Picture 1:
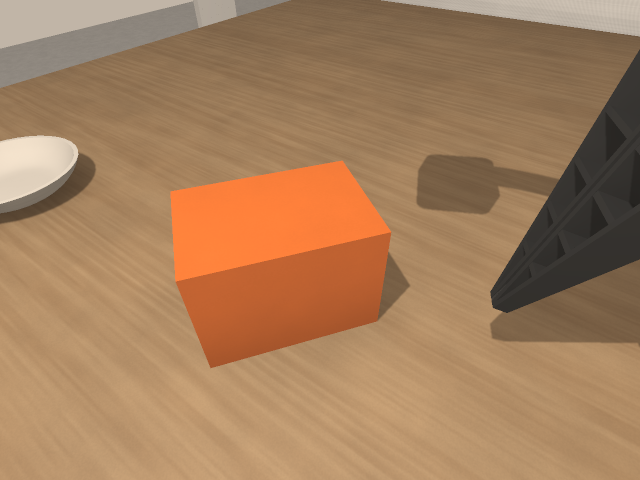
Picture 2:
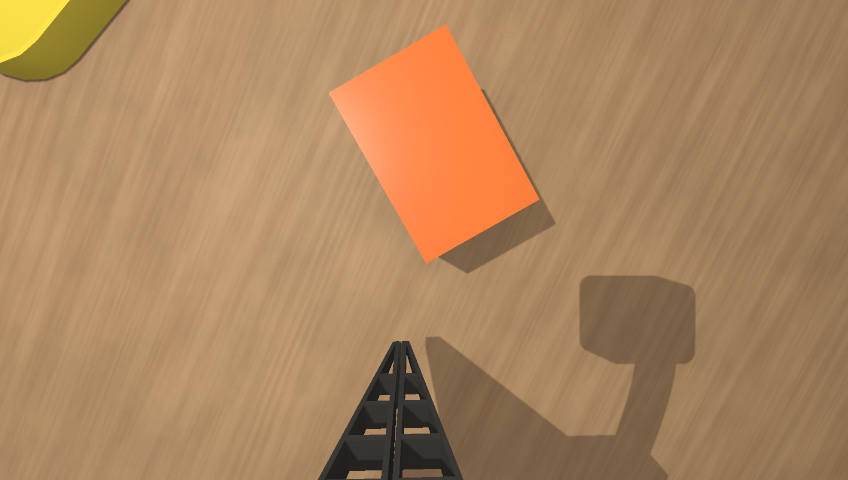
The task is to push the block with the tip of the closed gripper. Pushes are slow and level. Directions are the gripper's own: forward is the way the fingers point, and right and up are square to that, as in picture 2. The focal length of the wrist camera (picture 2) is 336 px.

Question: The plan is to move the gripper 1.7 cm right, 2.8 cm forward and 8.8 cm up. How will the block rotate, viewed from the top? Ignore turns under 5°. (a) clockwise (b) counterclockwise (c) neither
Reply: b
